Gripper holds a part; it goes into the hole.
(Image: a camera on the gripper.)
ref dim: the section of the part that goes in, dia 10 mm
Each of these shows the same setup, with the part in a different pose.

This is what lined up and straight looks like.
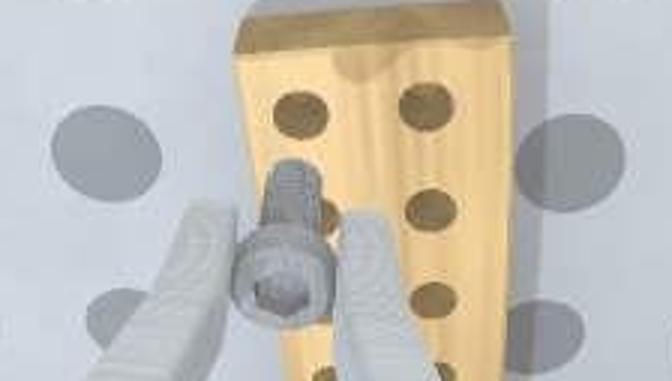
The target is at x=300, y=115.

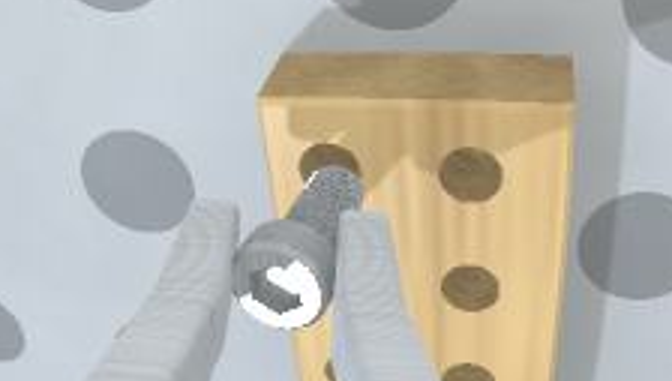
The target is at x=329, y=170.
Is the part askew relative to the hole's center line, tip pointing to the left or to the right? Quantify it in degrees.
Right, 6.8°
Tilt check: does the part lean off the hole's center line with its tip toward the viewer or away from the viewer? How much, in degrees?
Away, 1.0°
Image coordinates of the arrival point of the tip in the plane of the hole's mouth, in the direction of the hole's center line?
x=340, y=181

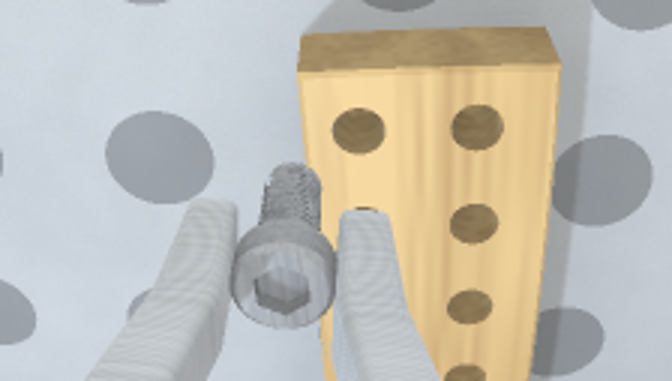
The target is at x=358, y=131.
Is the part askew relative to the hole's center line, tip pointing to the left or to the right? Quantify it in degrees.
Left, 0.3°
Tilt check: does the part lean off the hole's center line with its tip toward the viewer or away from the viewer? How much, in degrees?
Away, 4.0°
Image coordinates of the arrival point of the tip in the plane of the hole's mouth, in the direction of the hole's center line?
x=302, y=101

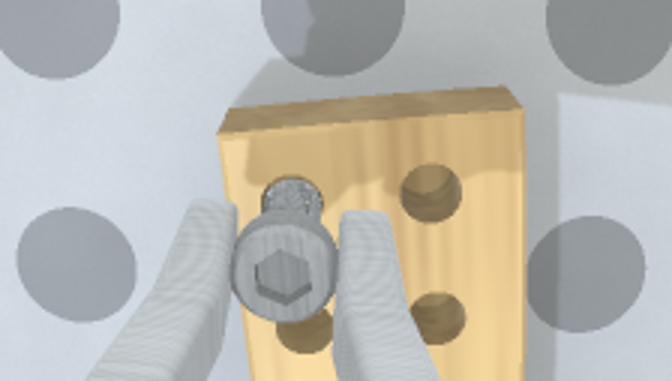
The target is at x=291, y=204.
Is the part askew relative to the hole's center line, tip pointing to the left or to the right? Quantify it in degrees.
0.0°
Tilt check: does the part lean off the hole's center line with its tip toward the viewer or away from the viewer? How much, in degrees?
Toward, 0.3°
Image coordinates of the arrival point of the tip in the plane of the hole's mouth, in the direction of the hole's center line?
x=292, y=204

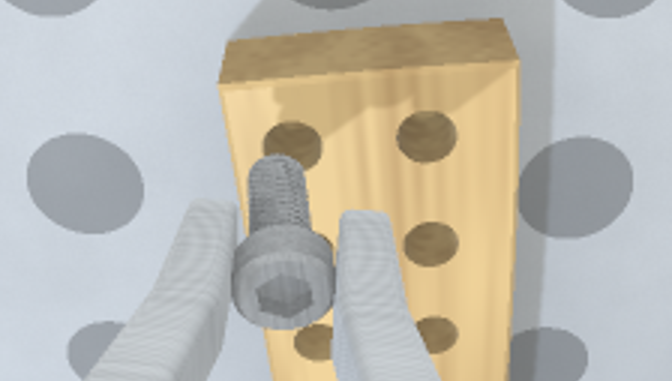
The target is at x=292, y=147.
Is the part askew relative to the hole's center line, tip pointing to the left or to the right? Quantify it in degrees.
Left, 5.3°
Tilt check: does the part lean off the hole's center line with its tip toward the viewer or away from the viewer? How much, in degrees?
Toward, 1.6°
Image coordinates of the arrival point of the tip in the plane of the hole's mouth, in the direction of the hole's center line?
x=279, y=146

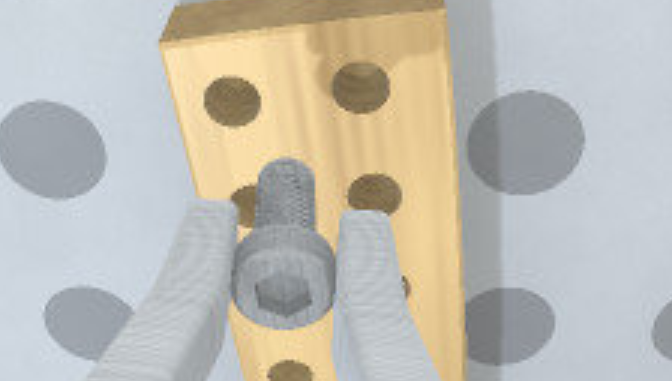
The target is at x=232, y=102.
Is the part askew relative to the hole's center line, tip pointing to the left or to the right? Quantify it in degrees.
Left, 2.9°
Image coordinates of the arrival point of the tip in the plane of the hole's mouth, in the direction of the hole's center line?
x=292, y=124

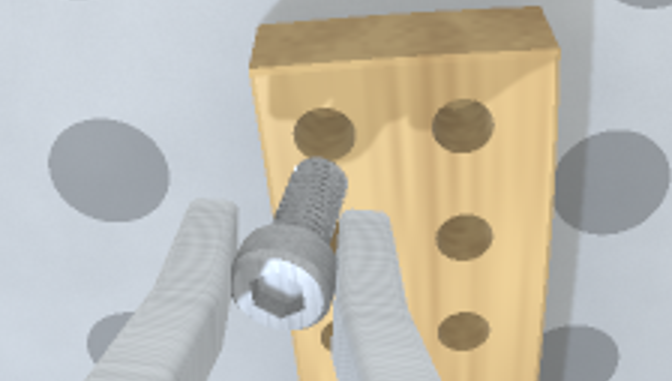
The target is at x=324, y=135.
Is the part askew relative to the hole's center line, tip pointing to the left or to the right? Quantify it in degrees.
Right, 9.7°
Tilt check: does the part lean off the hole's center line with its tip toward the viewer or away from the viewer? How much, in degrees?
Toward, 1.0°
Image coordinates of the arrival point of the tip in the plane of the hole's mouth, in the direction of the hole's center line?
x=321, y=157

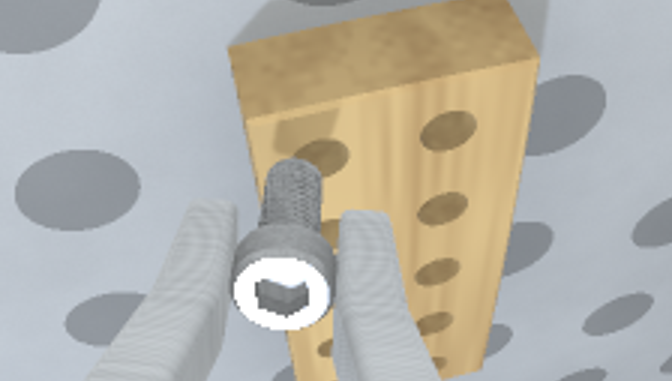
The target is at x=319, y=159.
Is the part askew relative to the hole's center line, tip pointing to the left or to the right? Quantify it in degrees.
Right, 11.2°
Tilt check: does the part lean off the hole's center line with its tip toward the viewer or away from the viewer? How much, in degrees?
Away, 21.3°
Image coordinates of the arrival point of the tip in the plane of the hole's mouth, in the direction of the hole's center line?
x=286, y=154
